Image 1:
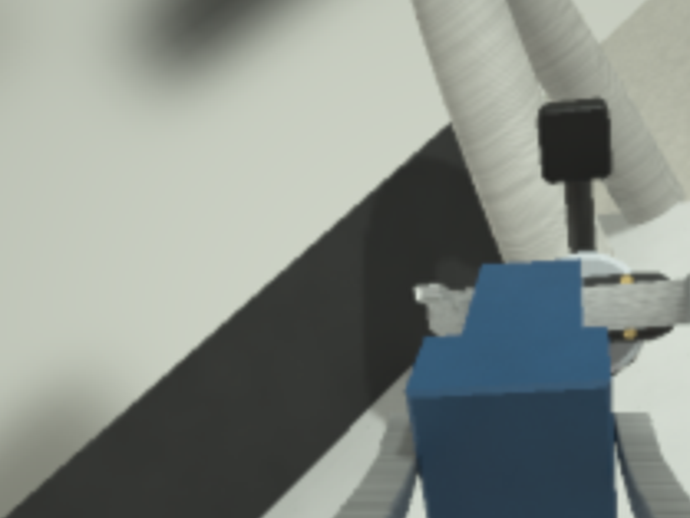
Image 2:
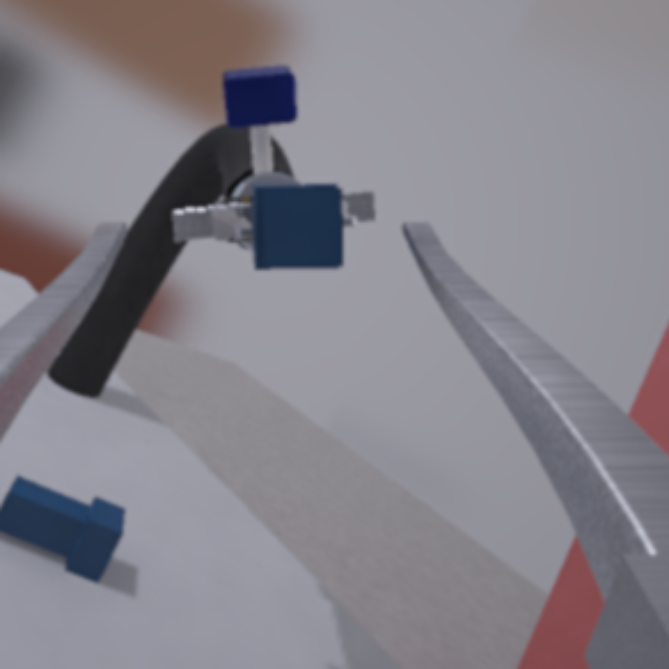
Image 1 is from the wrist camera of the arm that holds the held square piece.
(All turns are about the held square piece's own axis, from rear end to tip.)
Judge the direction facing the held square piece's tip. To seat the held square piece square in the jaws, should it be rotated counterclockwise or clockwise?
Counterclockwise
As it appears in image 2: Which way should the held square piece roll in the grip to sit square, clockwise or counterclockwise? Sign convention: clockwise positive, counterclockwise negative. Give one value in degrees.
-5
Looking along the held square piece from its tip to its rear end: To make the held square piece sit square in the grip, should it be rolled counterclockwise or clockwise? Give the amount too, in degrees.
5° counterclockwise
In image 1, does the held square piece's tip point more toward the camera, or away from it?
Away
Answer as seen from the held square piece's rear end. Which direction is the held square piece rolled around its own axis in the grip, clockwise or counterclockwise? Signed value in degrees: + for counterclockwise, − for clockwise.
5
